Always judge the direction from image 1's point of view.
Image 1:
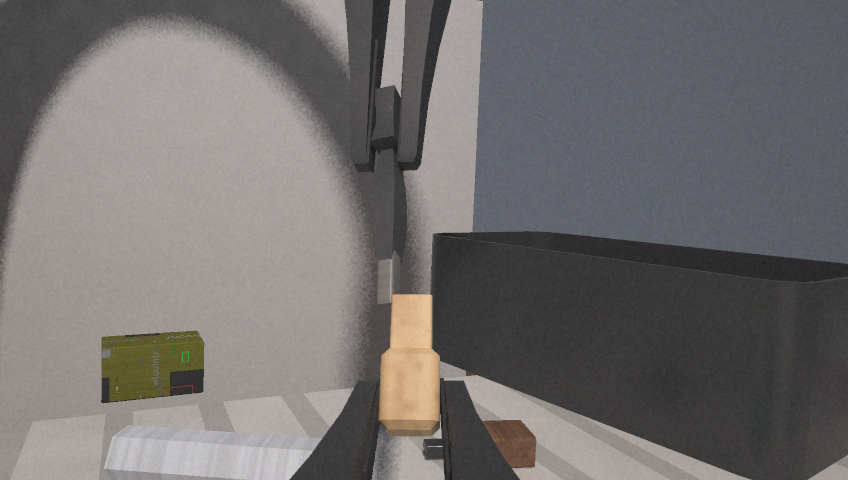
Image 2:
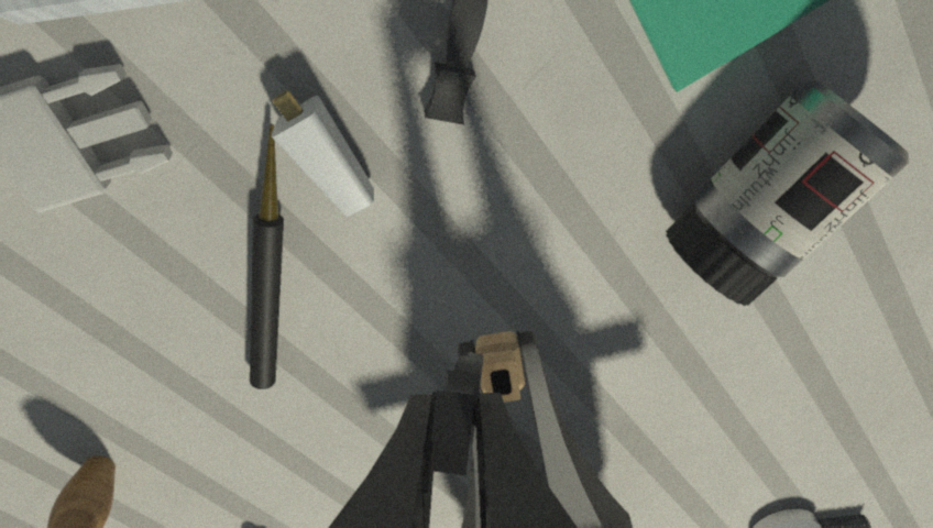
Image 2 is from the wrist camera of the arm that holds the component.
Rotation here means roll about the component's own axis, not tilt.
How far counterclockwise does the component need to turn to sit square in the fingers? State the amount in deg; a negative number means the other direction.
-8
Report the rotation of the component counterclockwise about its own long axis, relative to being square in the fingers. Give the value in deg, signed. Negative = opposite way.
+8
